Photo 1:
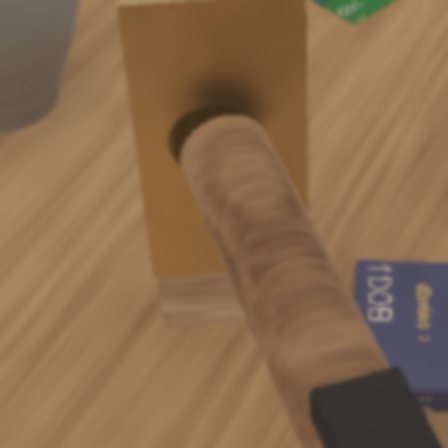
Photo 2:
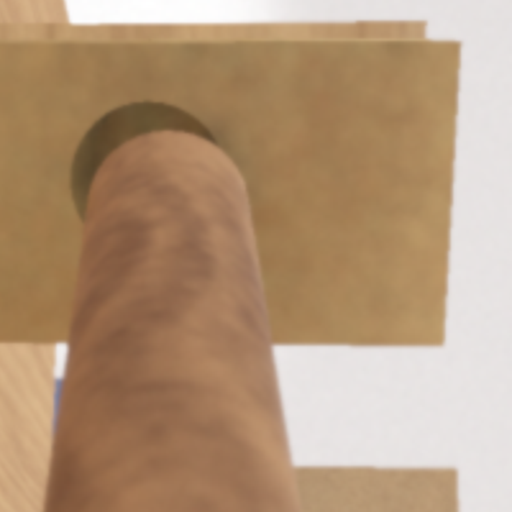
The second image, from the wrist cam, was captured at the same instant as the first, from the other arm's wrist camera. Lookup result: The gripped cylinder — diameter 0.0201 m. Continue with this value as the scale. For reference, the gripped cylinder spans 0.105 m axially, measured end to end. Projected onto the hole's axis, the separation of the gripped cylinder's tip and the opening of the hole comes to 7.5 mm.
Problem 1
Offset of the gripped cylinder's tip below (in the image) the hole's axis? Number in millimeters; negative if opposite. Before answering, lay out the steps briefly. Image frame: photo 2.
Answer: Leading end at (168, 208), hole at (148, 182)
Gap along the axis ≈ 7.5 mm
Pushed straight in, it lands at (171, 201)
Its miss has a component of 18.9 px down in the image
Scale that way ≈ 7.7 px/mm
Offset = 18.9 / 7.7 = 2.5 mm
Final answer: 2.5
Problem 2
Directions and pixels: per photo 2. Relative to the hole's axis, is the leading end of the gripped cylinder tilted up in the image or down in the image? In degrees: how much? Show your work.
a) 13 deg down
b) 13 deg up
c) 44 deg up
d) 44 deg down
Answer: Leading end at (168, 208)
50 mm back along its center line: (170, 404)
If it were straight, that would be at (136, 286)
The difference has a component of 121.3 px down in the image
At about 10.9 px/mm, that's 121.3 / 10.9 = 11.1 mm
Its tail end leans asin(11.1 / 50) = 13° that way, so its leading end points up in the image
Final answer: b
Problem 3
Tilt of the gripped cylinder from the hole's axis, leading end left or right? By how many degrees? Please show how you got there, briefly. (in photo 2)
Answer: Leading end at (168, 208)
50 mm back along its center line: (170, 404)
If it were straight, that would be at (136, 286)
The difference has a component of 32.8 px right
At about 11.19 px/mm, that's 32.8 / 11.19 = 2.9 mm
Its tail end leans asin(2.9 / 50) = 3° that way, so its leading end points left
Final answer: 3 deg left
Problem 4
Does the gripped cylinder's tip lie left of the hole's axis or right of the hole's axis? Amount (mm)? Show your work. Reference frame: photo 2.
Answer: Leading end at (168, 208), hole at (148, 182)
Gap along the axis ≈ 7.5 mm
Pushed straight in, it lands at (171, 201)
Its miss has a component of 22.7 px right
Scale that way ≈ 7.64 px/mm
Offset = 22.7 / 7.64 = 3.0 mm
Final answer: 3.0 mm right
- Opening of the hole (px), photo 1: (212, 141)
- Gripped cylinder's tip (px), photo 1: (224, 152)
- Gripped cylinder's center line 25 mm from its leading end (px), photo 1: (258, 222)
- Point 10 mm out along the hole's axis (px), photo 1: (214, 170)
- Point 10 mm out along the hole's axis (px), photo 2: (142, 191)
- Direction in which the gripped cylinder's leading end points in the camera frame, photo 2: [-0.01, -0.48, 0.87]
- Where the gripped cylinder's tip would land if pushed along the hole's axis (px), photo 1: (222, 130)
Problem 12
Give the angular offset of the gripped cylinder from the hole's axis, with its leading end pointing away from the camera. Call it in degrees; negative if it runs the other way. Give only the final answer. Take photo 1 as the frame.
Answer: 3
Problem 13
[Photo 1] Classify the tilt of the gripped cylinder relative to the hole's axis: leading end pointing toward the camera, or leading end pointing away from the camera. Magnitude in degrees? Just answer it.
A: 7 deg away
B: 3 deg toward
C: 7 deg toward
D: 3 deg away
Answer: D
